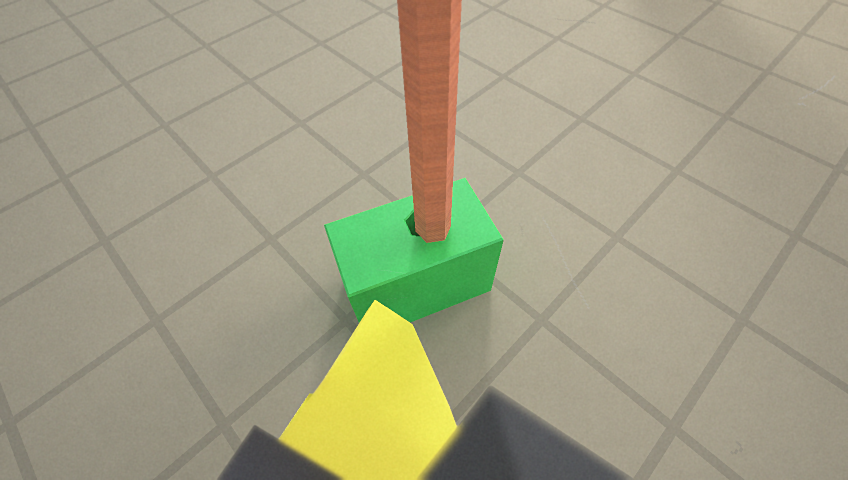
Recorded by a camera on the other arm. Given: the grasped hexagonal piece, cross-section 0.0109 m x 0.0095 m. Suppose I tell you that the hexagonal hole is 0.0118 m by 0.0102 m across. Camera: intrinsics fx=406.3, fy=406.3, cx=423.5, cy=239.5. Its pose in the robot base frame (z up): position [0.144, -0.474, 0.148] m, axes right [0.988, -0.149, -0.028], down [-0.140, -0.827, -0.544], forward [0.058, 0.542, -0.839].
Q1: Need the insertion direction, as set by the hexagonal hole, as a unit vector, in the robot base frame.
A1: [0.00, 0.00, -1.00]

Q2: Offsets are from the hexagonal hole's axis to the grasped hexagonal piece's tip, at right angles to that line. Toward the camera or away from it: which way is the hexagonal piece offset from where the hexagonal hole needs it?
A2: Toward

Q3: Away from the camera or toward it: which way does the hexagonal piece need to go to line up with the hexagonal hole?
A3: away

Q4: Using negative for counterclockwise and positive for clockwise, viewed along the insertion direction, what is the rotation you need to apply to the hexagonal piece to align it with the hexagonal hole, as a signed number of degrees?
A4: +16°

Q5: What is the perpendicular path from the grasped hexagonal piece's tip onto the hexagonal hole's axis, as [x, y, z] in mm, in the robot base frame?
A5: [-2.5, 3.2, 0.0]

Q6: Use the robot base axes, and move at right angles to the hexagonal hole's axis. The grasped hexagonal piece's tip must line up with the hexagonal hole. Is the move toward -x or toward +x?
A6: -x

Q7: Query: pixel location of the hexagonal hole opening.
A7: (423, 221)

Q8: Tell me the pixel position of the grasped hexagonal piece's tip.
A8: (433, 228)

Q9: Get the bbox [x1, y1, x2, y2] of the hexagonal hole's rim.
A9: [405, 208, 441, 236]

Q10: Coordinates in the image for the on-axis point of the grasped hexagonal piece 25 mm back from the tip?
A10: (432, 173)

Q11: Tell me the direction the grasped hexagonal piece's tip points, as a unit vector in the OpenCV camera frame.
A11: [0.03, 0.54, 0.84]

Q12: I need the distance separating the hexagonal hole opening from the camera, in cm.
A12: 12.6 cm

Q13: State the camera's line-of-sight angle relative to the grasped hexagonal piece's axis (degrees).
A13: 35°

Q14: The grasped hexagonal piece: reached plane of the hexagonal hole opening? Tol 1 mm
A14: Yes

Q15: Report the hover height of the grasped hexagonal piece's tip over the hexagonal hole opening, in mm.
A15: 0.1 mm

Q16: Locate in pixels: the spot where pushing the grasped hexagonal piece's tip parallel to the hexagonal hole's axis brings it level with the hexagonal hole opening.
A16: (433, 229)
